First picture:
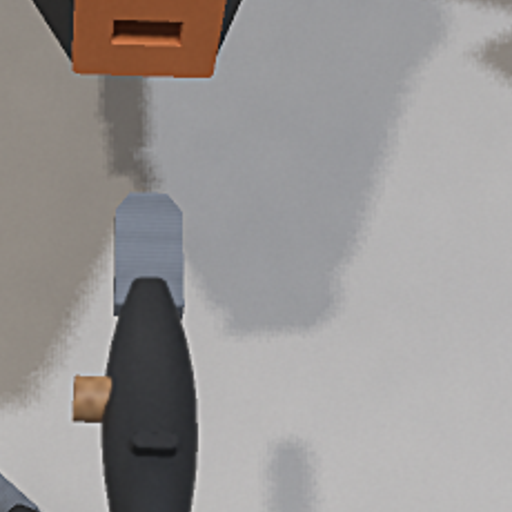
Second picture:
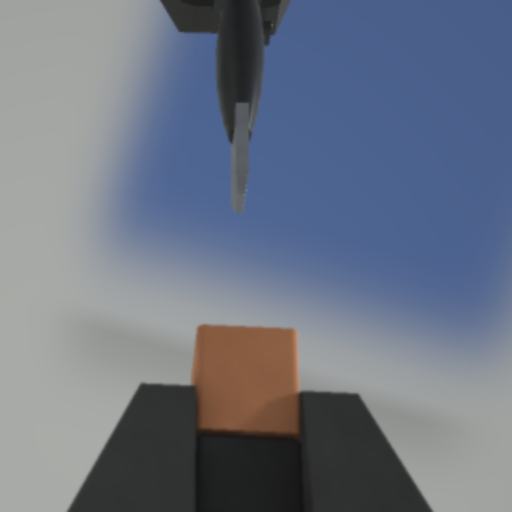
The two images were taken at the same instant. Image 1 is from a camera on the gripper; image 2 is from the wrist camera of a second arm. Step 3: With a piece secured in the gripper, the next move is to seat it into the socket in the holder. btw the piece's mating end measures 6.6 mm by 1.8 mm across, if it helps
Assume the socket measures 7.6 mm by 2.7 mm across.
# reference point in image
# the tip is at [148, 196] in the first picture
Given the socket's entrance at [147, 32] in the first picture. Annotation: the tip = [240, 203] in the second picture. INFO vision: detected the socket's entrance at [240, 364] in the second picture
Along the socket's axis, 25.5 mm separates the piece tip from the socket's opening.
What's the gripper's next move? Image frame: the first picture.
It's lined up and straight, so slide it straight in.

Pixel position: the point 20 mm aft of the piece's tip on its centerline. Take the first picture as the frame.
[149, 348]

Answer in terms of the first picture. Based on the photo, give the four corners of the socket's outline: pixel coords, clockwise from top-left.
[114, 21], [182, 23], [179, 44], [112, 42]

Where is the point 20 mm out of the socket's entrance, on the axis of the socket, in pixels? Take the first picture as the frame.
[147, 158]

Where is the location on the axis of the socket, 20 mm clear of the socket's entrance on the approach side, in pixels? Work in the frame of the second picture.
[240, 235]

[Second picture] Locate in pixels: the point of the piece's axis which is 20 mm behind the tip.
[239, 98]

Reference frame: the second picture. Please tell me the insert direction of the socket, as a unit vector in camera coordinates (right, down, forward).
[-0.07, 0.87, -0.48]

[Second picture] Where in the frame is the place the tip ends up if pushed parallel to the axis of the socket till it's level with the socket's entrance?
[240, 364]

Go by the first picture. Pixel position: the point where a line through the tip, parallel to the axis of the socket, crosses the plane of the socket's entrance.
[147, 32]
